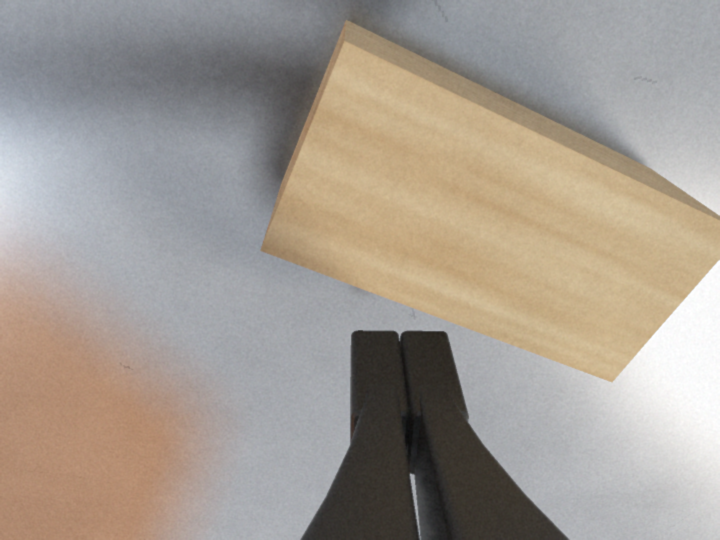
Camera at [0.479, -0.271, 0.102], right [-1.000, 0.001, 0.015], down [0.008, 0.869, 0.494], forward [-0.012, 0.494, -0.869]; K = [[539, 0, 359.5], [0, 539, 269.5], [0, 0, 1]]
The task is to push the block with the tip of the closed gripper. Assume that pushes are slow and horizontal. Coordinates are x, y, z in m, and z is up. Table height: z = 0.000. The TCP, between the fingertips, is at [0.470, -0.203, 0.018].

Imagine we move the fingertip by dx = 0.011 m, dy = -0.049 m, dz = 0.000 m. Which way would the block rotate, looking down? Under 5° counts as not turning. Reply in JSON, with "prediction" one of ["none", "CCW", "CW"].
{"prediction": "CW"}

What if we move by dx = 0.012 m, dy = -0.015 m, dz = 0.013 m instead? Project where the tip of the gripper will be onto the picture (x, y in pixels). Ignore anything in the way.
[334, 337]

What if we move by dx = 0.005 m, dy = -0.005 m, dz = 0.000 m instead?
[370, 336]

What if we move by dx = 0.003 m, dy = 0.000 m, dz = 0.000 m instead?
[381, 359]

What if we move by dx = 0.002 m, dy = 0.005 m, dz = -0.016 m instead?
[383, 332]

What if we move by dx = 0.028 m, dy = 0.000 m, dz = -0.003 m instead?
[257, 351]
